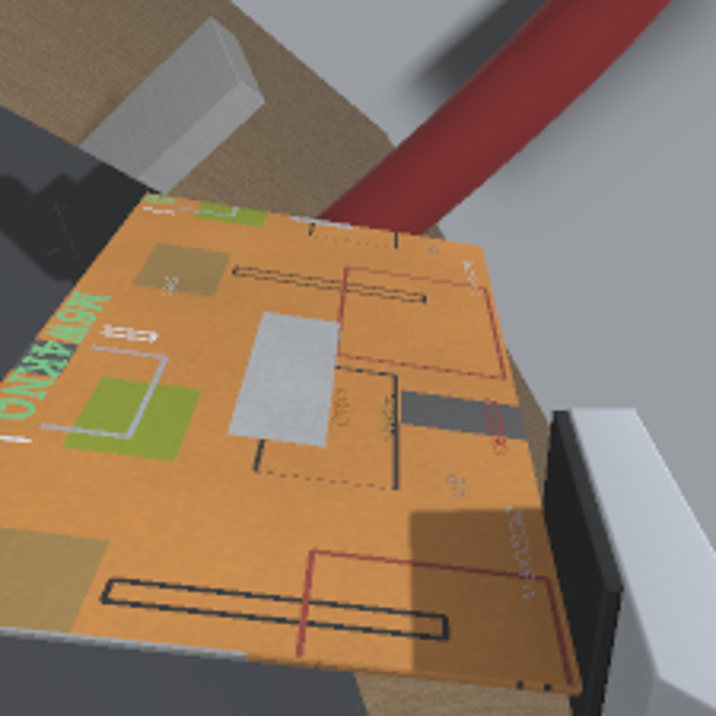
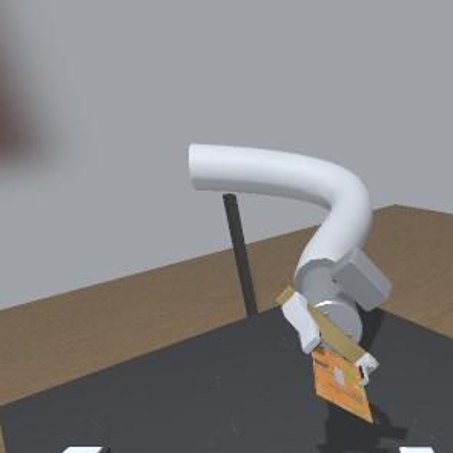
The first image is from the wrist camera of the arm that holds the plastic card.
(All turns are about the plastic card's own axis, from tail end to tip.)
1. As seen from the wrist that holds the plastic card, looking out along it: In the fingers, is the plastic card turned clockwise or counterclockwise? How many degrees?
clockwise, 9.2°
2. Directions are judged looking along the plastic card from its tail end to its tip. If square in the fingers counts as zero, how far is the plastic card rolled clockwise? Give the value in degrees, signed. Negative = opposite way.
9.2
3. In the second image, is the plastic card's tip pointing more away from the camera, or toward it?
toward
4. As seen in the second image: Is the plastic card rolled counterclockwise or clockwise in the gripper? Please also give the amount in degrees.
counterclockwise, 9.2°
